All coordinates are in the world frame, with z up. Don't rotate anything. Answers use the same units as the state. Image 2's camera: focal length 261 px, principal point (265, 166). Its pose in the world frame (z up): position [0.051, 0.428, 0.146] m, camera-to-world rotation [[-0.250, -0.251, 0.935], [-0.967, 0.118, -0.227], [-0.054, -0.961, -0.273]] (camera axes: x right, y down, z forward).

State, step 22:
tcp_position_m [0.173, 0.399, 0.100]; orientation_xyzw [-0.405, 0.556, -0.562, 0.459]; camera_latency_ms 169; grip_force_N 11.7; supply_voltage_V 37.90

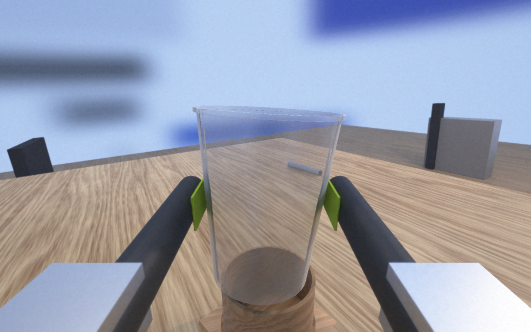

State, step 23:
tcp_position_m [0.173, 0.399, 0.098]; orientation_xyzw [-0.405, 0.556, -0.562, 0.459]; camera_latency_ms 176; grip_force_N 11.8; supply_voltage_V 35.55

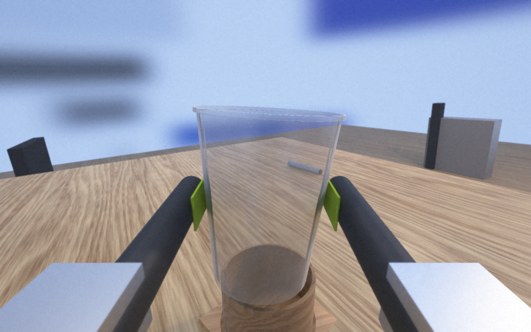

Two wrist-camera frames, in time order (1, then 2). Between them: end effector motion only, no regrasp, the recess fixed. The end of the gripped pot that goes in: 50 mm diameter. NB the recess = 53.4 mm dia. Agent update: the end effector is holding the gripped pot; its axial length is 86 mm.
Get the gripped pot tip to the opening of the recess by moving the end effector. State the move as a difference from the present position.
[0.013, -0.007, -0.012]
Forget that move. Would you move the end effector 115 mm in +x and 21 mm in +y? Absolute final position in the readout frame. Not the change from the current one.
[0.288, 0.420, 0.098]
